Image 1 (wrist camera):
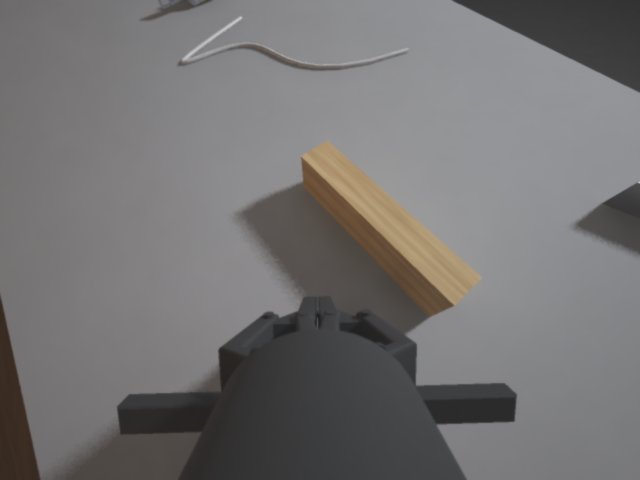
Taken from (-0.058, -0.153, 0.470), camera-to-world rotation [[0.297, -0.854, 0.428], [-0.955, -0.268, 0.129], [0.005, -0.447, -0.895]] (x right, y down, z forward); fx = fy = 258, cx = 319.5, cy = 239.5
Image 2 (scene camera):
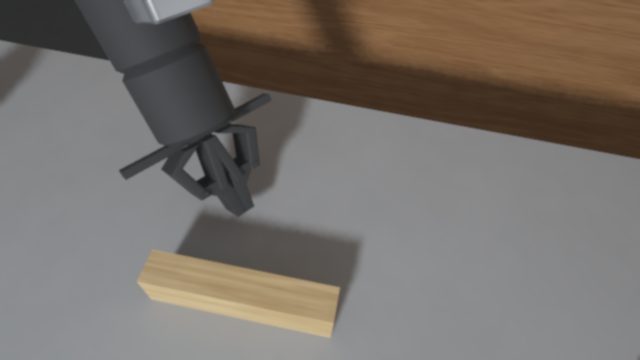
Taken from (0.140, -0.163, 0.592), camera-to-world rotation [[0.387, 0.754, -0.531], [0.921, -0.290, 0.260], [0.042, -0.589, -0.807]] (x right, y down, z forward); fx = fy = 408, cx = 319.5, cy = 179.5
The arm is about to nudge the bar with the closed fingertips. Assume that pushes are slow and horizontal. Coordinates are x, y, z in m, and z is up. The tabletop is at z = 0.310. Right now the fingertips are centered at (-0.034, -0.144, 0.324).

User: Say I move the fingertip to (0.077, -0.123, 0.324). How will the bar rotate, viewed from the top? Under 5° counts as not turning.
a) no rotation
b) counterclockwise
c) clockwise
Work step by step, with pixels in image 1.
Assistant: The push goes from (317, 316) to (335, 162).
In image 1, it goes mostly up.
The center of mass is at (375, 223).
The push's line passes left of the center of mass.
Pushing up, left of the center of mass, turns it clockwise.
Answer: c
